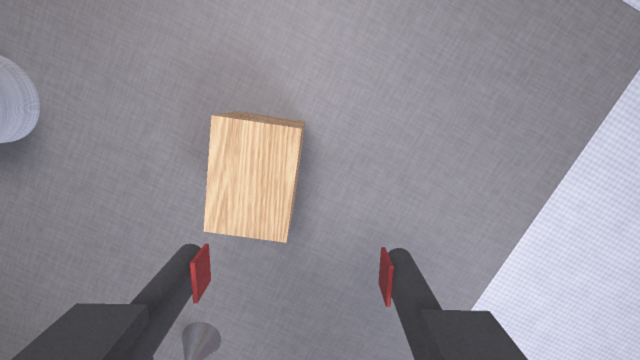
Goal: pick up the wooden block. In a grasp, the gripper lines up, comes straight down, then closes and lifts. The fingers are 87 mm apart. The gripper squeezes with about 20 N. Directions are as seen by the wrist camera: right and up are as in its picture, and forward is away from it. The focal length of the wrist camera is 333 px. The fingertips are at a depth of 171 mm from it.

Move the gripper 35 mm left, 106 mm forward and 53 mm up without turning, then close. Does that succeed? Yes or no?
Yes
